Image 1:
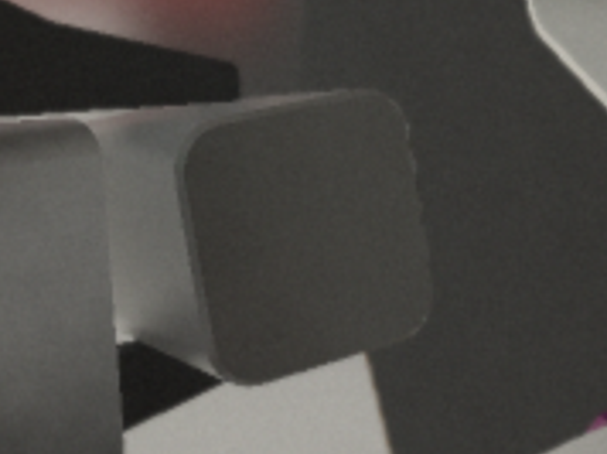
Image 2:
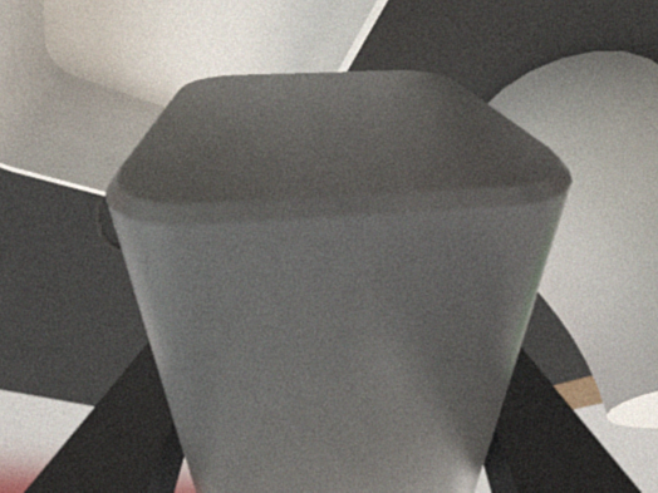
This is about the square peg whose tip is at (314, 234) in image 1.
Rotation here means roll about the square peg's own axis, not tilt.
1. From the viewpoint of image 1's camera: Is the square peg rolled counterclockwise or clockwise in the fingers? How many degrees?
counterclockwise, 6°
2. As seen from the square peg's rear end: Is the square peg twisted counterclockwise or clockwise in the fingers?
clockwise
